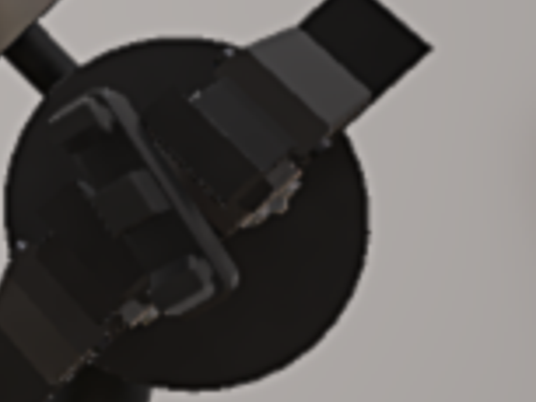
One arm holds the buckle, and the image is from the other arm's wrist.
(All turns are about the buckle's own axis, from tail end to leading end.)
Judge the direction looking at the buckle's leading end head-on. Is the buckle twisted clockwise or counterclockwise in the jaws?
clockwise
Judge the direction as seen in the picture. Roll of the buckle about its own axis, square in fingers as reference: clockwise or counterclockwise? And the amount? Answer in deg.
clockwise, 12 deg
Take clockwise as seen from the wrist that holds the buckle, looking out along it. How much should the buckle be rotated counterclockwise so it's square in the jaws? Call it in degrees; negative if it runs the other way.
-12
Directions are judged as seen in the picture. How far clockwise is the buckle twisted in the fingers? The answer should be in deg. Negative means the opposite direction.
12
